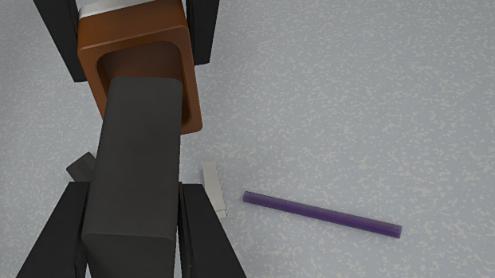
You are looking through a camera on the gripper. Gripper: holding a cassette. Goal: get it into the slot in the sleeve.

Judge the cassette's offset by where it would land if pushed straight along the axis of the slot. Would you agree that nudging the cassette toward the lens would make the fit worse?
Yes
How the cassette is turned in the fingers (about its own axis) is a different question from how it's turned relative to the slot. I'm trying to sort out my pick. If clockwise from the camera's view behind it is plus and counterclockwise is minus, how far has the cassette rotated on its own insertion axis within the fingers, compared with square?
-2°
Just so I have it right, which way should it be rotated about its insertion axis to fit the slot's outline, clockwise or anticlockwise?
Anticlockwise
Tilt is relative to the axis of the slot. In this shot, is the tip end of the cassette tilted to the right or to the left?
It's tilted to the right.
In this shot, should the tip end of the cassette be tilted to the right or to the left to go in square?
It should be tilted to the left.
